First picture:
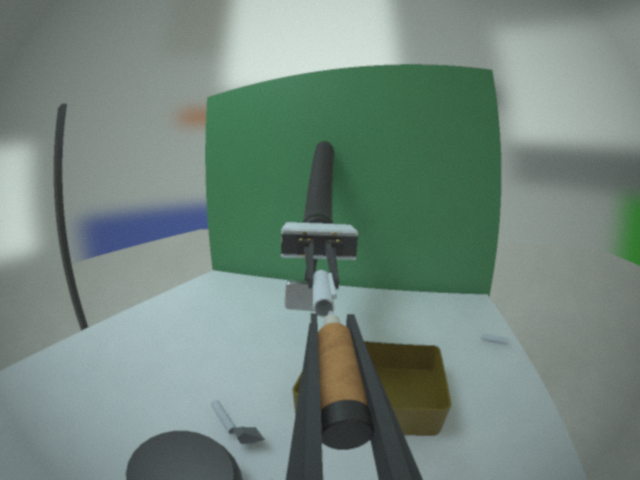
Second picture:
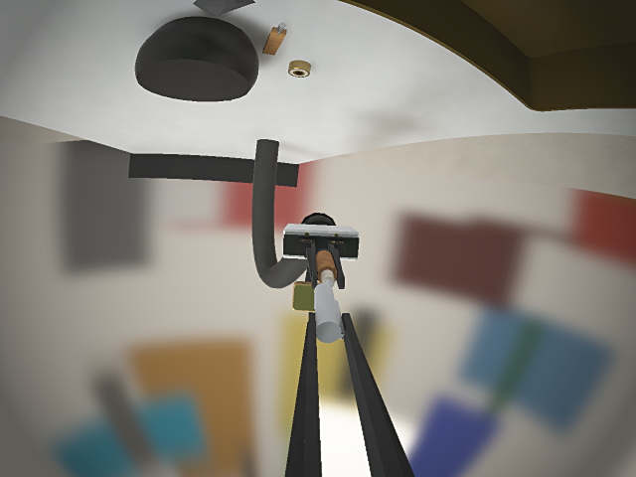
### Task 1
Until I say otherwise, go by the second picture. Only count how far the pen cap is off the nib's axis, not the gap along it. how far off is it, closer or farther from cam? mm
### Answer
farther, 2 mm
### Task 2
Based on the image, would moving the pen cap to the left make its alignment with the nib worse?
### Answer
Yes
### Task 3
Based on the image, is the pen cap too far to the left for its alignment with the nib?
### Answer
Yes
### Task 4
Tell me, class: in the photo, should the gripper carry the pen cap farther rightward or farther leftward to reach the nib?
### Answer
It should carry it farther rightward.
